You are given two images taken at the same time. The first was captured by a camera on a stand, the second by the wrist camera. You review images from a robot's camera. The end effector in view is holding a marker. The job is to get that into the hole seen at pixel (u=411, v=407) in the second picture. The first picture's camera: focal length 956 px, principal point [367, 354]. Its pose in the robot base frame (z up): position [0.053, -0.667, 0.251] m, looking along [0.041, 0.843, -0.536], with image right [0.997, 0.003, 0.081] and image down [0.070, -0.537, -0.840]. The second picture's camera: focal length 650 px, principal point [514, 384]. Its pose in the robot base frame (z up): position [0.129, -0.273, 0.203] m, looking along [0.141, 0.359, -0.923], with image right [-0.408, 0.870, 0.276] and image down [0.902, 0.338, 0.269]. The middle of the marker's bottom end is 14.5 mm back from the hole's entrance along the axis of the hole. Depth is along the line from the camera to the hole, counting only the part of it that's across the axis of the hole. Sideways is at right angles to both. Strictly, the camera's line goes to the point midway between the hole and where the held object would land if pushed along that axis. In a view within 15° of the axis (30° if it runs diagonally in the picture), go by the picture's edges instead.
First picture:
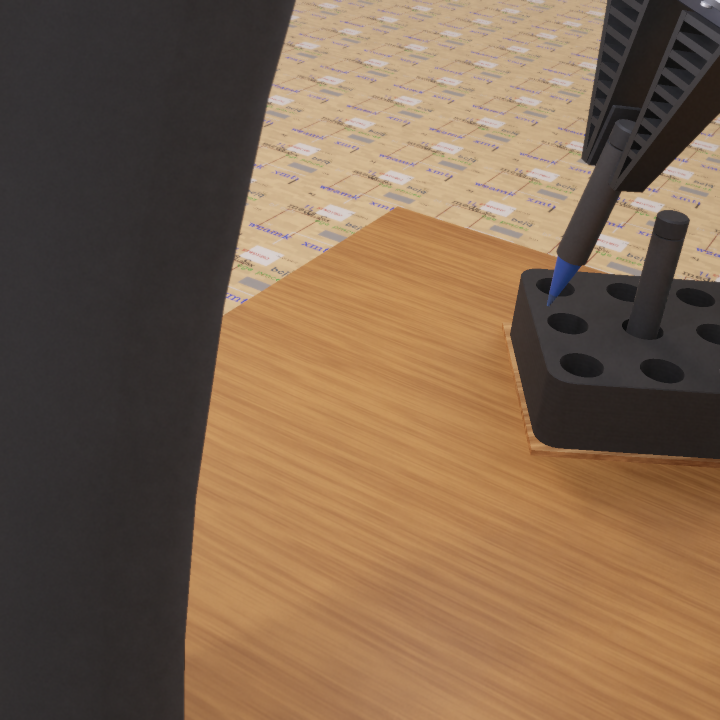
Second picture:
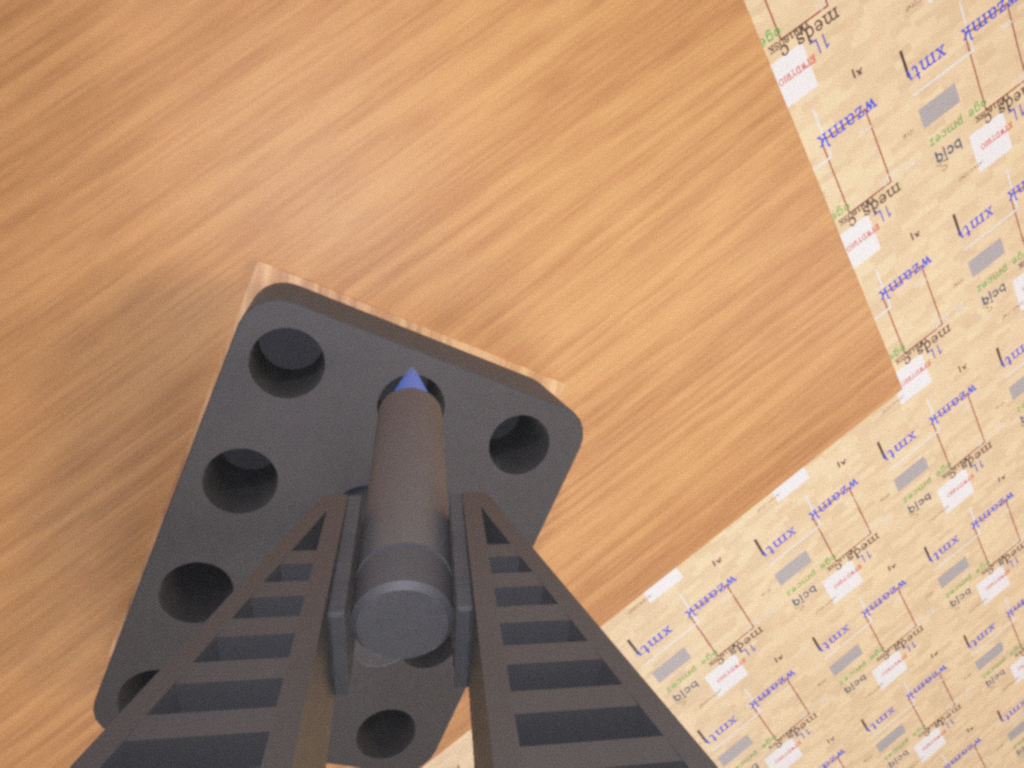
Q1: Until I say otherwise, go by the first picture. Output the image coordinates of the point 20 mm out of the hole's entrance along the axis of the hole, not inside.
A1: [575, 290]
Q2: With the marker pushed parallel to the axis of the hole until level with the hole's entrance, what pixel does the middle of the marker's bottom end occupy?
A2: [543, 329]
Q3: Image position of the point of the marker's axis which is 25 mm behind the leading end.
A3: [566, 266]
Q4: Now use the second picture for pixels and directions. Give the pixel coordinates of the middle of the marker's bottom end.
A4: [411, 369]
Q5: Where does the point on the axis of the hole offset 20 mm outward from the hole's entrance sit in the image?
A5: [420, 427]
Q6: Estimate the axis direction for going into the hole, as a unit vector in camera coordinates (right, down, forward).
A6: [-0.28, -0.27, 0.92]
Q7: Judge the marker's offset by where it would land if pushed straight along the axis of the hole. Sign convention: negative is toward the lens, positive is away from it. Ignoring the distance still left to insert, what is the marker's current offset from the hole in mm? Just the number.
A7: -16
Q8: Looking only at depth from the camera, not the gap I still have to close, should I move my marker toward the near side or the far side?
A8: Toward the far side.
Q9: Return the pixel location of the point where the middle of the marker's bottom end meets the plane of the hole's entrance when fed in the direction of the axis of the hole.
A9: [405, 358]
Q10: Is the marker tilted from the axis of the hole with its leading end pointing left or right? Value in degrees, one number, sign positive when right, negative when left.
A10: 11
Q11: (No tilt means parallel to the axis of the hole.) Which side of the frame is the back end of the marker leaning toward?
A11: Left
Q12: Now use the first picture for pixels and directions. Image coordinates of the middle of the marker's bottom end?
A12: [548, 305]
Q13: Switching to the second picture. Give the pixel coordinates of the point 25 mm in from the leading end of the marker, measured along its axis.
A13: [410, 406]
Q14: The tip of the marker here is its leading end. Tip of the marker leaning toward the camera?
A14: Yes
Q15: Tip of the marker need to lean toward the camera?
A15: No
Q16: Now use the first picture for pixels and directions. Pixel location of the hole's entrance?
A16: [567, 323]
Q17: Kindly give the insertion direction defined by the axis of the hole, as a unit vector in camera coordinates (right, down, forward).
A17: [-0.08, 0.84, 0.54]
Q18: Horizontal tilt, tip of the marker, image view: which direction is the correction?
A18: Right
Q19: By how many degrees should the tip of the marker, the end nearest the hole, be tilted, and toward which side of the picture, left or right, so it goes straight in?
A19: 12° to the right
